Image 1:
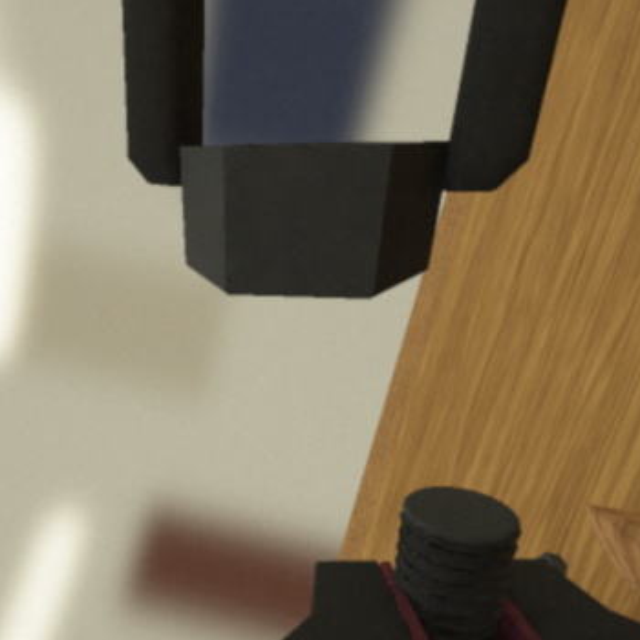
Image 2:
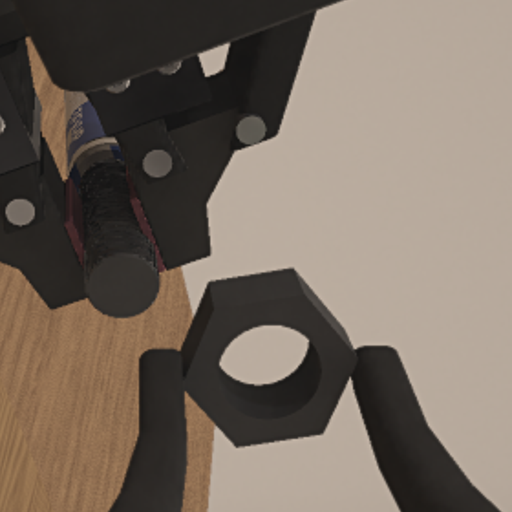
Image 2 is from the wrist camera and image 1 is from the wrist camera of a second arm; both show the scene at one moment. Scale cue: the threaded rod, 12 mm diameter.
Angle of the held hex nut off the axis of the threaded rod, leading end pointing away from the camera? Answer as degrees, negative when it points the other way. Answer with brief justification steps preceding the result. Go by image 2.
If it were straight, the held hex nut would be seen about 34° from end-on
It's seen about 24° from end-on
Its back end leans 34 - 24 = 10° toward the camera, so its leading end points away from the camera
Final answer: 10
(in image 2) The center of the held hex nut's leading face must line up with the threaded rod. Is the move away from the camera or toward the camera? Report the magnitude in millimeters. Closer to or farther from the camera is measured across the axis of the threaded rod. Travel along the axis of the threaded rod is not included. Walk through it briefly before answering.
Image 2: leading end at (260, 340), threaded rod at (122, 287)
Image 1: leading end at (301, 269), threaded rod at (459, 509)
Let g be the gap along the axis, d the offset away from image 2's camera, and s the offset to the right in image 2
s ≈ 17.6 mm
In image 2 it looks 9.2 mm out along the axis: 0.49 g + 0.86 d - 0.09 s = 9.2
In image 1 it looks 19.0 mm out along the axis: 0.89 g + 0.43 d - 0.15 s = 19.0
Solving: g = 25.2 mm, d = -1.8 mm
Final answer: Away, 1.8 mm
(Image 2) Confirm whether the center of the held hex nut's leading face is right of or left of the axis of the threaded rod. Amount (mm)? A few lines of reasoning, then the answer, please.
Leading end at (260, 340), threaded rod at (122, 287)
Gap along the axis ≈ 25.2 mm
Pushed straight on, it lands at (232, 253)
Its miss has a component of 114.4 px right
Scale that way ≈ 6.51 px/mm
Offset = 114.4 / 6.51 = 17.6 mm
Final answer: Right, 17.6 mm
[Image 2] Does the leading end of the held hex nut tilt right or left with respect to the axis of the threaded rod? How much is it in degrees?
Right, 2 degrees
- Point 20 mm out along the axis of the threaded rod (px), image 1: (488, 322)
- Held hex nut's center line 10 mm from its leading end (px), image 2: (269, 372)
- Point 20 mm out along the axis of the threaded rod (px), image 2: (131, 358)
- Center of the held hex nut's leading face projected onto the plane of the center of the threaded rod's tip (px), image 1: (294, 509)
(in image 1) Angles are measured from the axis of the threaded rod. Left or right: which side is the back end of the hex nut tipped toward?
Right
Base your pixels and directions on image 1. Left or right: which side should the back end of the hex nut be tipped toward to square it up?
Left
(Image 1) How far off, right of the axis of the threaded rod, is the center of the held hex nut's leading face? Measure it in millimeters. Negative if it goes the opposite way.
-16.9
